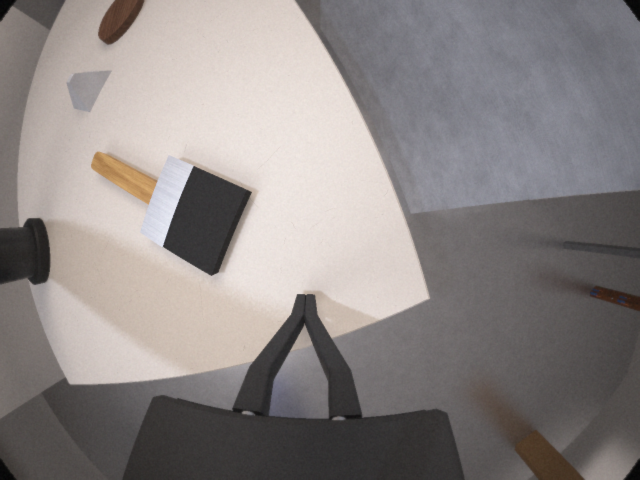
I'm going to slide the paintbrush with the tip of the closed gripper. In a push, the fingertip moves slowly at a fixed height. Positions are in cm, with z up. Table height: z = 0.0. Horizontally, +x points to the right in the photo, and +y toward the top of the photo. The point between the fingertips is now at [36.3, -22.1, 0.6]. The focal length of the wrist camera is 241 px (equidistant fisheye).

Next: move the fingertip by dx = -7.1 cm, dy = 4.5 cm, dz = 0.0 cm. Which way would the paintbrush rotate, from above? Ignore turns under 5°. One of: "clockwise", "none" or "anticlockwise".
none
